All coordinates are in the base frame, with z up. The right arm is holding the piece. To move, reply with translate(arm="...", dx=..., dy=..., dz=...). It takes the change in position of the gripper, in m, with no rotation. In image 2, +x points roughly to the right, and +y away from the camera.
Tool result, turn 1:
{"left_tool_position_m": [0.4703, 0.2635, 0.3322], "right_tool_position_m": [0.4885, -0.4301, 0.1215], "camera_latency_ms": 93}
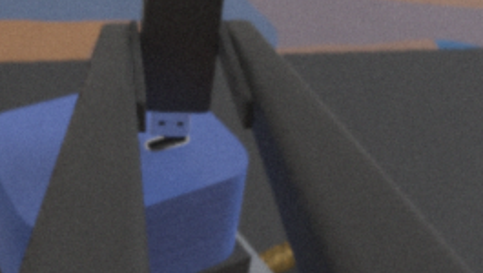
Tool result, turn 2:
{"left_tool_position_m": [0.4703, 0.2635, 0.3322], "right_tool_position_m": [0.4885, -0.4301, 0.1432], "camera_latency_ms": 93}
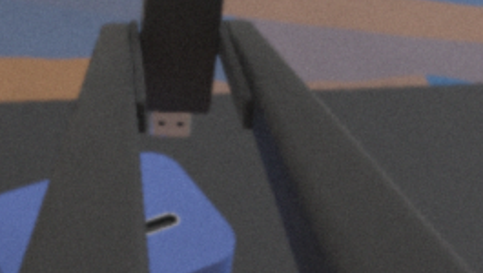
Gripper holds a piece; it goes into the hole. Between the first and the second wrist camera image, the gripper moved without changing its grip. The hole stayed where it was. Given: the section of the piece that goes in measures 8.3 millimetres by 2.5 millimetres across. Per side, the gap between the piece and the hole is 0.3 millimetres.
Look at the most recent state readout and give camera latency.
93 ms

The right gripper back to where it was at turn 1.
translate(arm="right", dx=0.0000, dy=0.0000, dz=-0.0217)

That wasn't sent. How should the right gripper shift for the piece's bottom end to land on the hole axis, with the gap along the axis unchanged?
translate(arm="right", dx=-0.0002, dy=0.0000, dz=0.0000)
